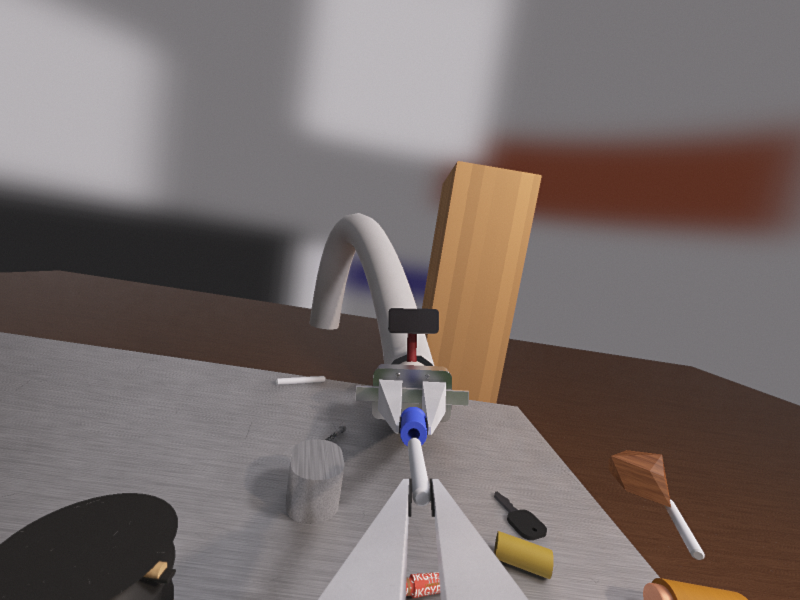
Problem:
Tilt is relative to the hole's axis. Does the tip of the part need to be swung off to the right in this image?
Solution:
Yes.
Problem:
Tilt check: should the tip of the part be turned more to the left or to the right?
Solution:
right
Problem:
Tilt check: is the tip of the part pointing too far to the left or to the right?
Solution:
left
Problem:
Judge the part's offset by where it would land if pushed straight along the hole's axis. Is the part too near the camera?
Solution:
Yes
